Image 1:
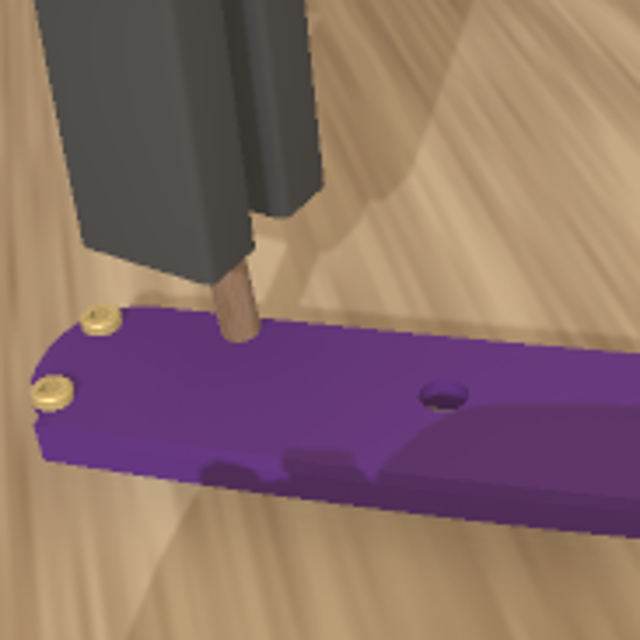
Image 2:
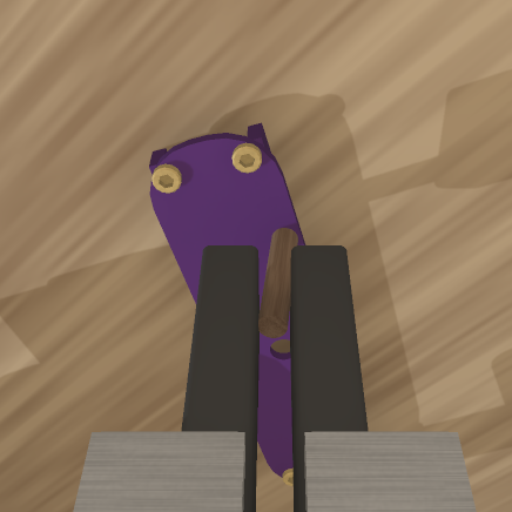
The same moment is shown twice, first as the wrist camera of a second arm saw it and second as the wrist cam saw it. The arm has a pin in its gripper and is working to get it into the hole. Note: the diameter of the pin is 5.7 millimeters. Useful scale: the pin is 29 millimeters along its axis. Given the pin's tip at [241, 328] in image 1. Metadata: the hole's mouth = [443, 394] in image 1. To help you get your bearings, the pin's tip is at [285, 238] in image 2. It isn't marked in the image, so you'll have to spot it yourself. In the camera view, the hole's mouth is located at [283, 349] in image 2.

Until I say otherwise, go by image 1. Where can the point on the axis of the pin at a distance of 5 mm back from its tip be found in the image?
[234, 301]
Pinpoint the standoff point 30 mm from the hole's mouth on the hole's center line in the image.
[431, 199]
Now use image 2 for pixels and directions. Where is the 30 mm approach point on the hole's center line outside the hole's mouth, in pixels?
[284, 445]
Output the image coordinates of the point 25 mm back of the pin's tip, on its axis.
[274, 314]
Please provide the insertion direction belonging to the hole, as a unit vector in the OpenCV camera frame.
[0.00, -0.64, 0.77]
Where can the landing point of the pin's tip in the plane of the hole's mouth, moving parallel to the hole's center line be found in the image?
[284, 237]
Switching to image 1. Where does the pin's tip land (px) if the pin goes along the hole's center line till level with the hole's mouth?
[241, 330]
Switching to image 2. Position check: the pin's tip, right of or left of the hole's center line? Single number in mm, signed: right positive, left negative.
0.7
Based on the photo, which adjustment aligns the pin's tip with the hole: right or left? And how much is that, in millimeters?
Left, 0.7 mm
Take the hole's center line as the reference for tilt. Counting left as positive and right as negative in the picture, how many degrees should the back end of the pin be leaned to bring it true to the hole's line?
-5.2°
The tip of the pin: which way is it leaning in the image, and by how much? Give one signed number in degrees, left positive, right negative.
-5.2°
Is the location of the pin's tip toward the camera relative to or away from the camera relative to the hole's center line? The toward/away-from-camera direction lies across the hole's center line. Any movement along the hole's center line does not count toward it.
Toward
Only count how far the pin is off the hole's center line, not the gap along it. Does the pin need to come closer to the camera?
No.
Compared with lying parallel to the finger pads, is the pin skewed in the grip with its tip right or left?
Right
